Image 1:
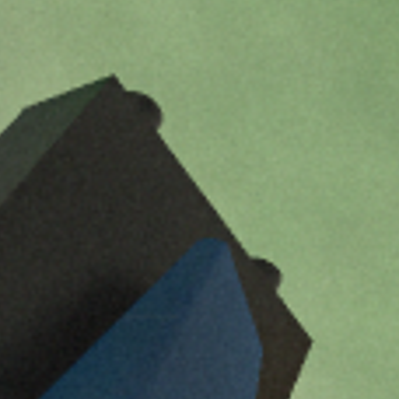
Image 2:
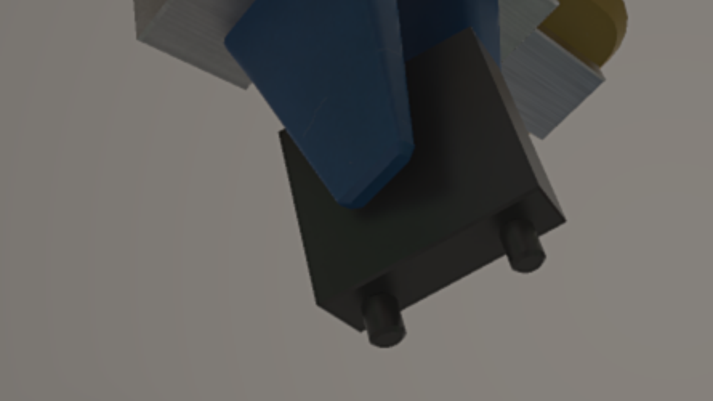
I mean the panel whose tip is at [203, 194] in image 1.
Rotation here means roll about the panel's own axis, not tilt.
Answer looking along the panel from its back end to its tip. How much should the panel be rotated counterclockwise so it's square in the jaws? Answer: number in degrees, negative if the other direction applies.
-20

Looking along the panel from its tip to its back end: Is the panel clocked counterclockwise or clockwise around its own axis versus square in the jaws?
Clockwise

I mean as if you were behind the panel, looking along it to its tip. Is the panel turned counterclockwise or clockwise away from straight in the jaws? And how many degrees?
Counterclockwise, 20°
